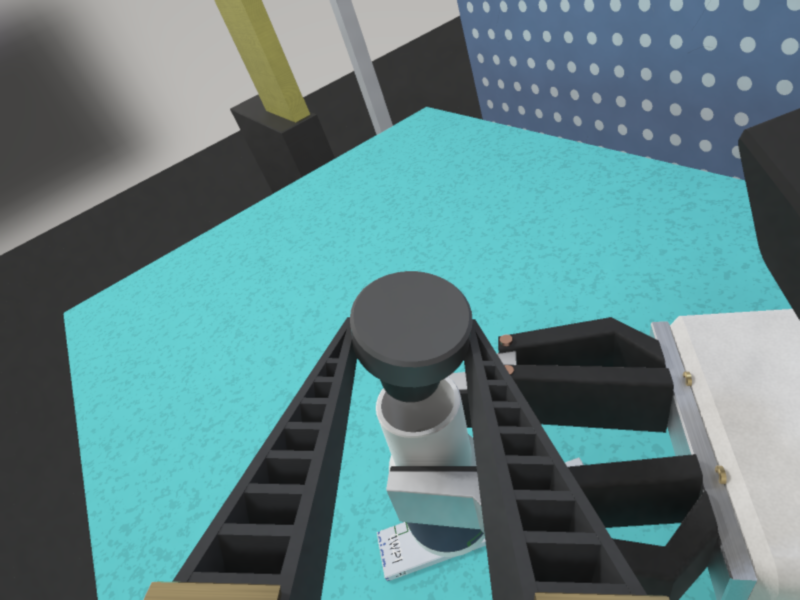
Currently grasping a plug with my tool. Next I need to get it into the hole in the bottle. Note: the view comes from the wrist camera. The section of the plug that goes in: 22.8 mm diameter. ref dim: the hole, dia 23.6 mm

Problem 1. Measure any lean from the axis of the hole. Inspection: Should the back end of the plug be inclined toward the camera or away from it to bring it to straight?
The back end should be inclined 12° away from the camera.
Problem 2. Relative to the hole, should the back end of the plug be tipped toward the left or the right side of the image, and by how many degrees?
Toward the left side, 9 degrees
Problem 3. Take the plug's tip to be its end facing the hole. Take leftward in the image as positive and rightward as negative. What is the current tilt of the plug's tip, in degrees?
9°
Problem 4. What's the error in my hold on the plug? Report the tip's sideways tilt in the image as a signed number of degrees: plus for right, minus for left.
-9°
